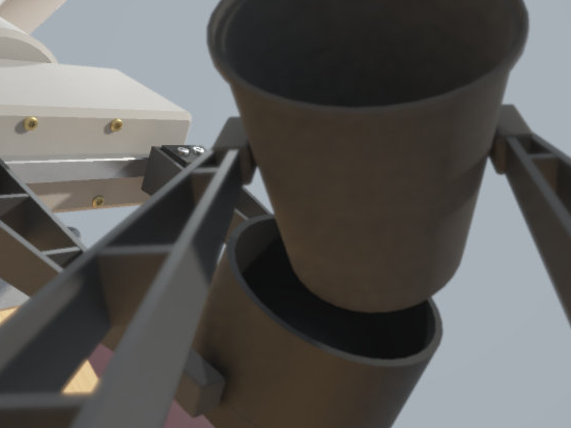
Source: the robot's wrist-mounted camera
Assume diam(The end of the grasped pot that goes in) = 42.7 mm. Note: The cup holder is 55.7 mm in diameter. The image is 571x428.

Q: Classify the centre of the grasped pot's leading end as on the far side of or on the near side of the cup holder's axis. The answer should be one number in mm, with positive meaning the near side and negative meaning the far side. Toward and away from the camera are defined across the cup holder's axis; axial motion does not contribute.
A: 4
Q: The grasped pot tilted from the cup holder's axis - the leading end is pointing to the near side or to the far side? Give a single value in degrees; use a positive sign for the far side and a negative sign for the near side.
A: 28
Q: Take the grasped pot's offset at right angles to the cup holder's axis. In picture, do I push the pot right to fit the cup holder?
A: No
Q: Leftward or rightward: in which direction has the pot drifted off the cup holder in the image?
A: Rightward
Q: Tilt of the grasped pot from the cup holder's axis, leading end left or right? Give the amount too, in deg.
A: 19° right
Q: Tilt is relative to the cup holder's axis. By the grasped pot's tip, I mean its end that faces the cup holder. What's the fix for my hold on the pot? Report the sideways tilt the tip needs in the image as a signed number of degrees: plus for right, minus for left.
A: -19°
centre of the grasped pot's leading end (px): (375, 238)
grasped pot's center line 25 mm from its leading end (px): (372, 162)
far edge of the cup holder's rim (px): (359, 239)
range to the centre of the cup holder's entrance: 17.5 cm
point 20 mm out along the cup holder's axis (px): (370, 216)
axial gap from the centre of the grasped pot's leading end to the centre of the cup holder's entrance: 17 mm
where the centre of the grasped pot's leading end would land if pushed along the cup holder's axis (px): (347, 293)
